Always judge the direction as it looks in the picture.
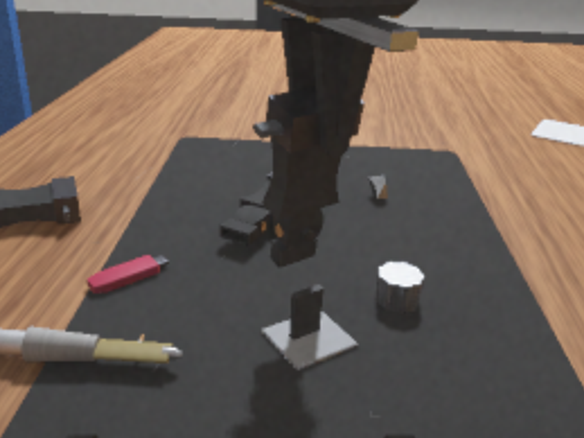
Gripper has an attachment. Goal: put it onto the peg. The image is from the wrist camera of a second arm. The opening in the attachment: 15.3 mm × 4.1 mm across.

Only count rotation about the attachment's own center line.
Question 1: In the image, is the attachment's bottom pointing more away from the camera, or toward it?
away

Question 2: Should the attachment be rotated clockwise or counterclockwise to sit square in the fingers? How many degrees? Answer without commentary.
clockwise, 7.7°
